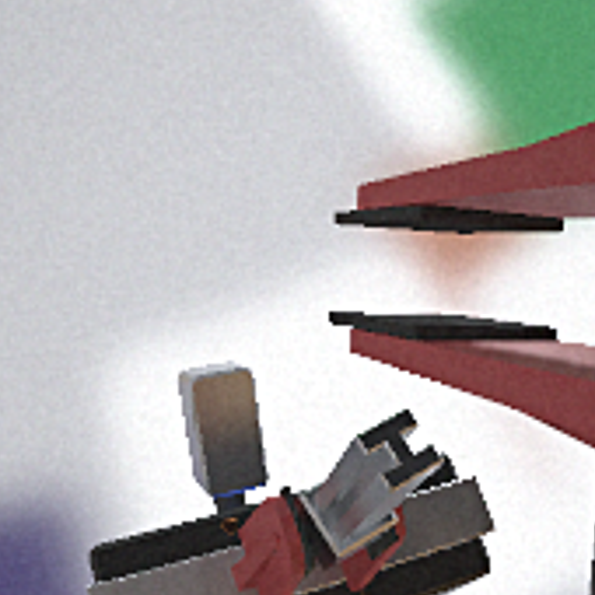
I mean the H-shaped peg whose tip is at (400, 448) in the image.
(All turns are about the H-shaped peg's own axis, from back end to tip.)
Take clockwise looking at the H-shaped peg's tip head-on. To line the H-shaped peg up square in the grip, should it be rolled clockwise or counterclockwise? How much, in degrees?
clockwise, 14°

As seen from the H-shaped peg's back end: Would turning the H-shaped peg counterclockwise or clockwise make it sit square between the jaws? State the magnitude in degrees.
counterclockwise, 14°
